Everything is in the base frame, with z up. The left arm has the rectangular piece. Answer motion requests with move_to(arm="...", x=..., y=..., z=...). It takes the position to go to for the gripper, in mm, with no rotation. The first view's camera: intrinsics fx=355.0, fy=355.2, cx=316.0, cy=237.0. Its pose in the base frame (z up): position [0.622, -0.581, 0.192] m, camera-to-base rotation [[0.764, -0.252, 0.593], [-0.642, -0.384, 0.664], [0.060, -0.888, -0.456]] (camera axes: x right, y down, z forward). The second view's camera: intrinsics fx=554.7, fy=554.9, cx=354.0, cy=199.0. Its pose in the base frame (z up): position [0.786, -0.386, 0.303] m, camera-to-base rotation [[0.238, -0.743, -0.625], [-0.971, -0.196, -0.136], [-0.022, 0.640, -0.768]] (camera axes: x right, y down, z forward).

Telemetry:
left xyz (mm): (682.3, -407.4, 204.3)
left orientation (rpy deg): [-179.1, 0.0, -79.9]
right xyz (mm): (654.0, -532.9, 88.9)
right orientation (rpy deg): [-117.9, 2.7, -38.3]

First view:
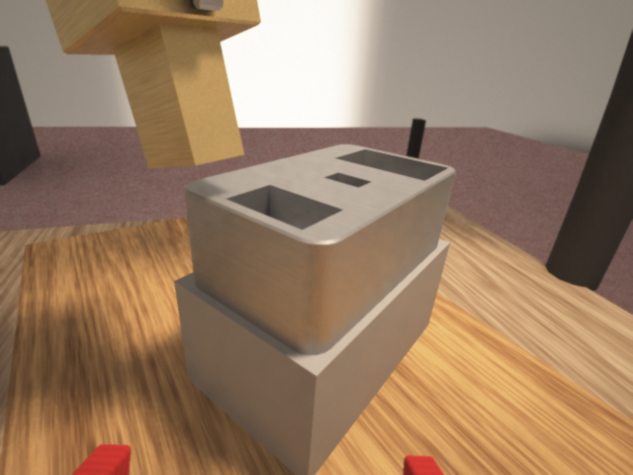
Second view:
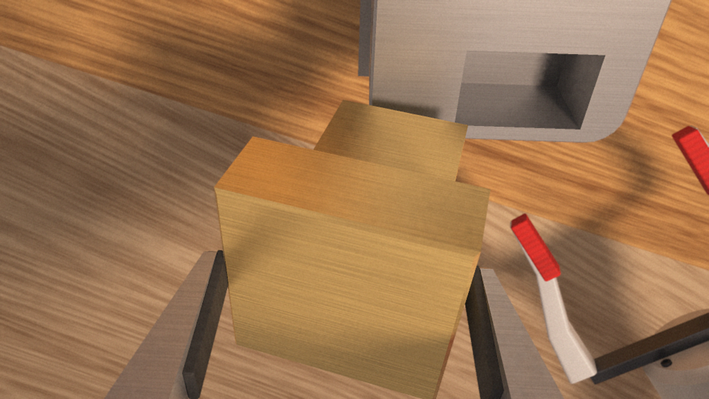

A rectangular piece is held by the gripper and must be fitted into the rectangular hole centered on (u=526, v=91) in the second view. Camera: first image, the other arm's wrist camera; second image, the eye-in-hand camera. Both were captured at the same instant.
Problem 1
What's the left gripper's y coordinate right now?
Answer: -407.4

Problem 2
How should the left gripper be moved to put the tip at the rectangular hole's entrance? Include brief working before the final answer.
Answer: Now at (682.3, -407.4, 204.3)
Move by (23.1, -38.4, -12.7)
x: 682.3 + 23.1 = 705.4
y: -407.4 - 38.4 = -445.8
z: 204.3 - 12.7 = 191.6
So: move_to(arm="left", x=705.4, y=-445.8, z=191.6)
